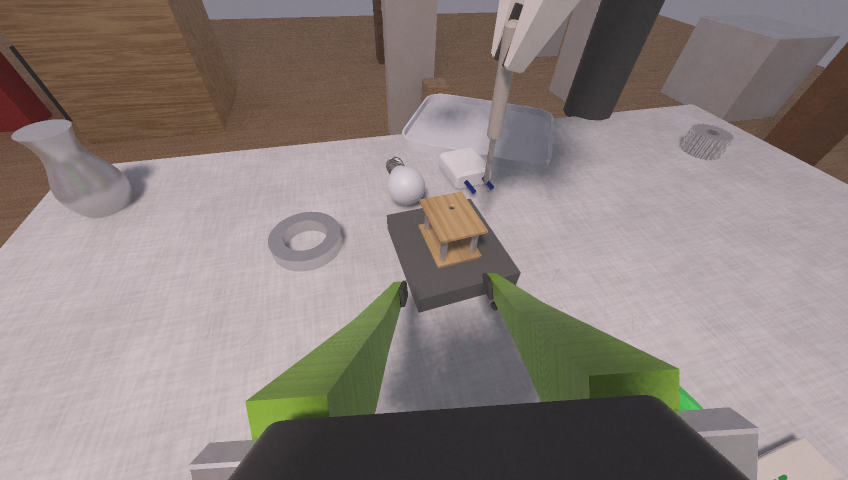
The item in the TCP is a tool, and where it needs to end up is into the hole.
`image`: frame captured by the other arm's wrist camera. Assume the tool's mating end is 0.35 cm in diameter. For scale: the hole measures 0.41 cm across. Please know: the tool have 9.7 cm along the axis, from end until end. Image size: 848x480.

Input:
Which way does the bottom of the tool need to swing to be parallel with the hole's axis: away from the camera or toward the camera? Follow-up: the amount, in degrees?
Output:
1° toward

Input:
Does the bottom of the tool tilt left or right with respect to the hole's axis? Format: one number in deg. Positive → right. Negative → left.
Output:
1

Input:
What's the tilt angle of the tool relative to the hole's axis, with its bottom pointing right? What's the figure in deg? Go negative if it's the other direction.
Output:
1

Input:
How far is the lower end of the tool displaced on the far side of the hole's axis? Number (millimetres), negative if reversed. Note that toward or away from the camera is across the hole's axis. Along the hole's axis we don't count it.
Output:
10.8
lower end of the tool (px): [484, 185]
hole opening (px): [451, 206]
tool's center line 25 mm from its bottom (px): [490, 154]
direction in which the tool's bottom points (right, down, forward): [0.00, 0.68, 0.73]
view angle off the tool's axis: 53°
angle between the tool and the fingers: 16°

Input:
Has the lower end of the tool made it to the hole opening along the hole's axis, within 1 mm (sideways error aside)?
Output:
no
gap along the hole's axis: 14.1 mm
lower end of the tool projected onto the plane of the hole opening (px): [481, 201]
